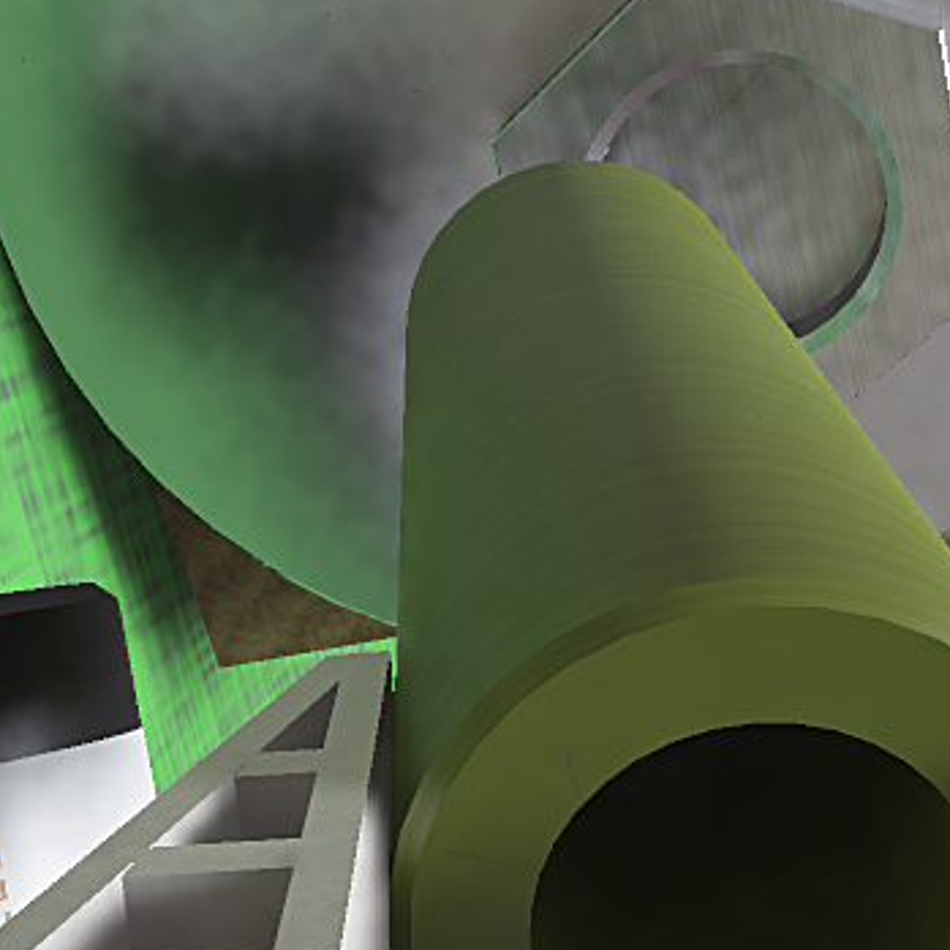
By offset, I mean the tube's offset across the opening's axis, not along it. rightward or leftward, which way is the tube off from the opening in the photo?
leftward
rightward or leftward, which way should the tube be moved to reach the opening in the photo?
rightward
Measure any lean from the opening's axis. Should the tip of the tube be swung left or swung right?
It should be swung right.
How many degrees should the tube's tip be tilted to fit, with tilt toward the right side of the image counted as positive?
11°
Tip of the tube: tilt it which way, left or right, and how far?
11° to the right
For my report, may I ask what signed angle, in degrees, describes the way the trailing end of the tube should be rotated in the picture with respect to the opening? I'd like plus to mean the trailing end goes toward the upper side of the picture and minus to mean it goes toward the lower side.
-4°
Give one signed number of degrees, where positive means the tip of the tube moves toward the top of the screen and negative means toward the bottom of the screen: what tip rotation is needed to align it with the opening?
4
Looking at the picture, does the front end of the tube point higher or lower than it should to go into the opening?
lower
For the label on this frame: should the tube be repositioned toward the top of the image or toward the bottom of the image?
Top
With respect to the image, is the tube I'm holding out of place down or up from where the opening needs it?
down
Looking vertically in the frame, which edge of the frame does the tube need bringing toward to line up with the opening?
The top edge
